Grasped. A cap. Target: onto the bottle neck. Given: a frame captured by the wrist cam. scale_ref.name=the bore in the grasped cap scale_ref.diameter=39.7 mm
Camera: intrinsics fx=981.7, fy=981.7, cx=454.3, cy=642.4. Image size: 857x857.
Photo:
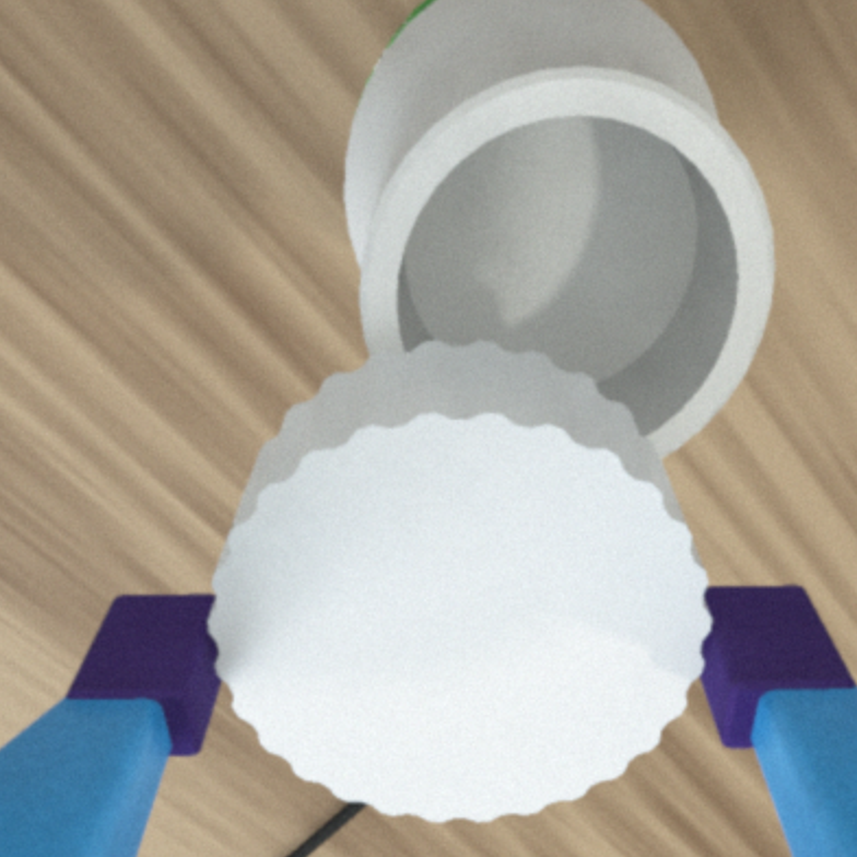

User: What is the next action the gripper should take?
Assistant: Shift the cap 13 mm right and 22 mm toward the camera. Then guide it straight on.
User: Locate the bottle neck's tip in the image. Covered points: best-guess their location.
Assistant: (566, 306)
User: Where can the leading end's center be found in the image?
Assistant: (458, 553)
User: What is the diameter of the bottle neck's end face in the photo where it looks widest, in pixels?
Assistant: 416 px
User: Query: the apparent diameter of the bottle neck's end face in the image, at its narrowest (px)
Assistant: 387 px
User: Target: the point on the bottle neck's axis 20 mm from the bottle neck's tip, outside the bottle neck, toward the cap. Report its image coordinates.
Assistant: (591, 386)
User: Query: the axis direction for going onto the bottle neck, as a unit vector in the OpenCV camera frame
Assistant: [0.00, -0.59, 0.81]
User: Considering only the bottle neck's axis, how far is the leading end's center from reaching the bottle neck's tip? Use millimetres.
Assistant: 5 mm
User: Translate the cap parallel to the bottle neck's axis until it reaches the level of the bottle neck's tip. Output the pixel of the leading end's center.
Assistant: (458, 531)
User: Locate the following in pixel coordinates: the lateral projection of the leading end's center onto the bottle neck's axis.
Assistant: (571, 322)
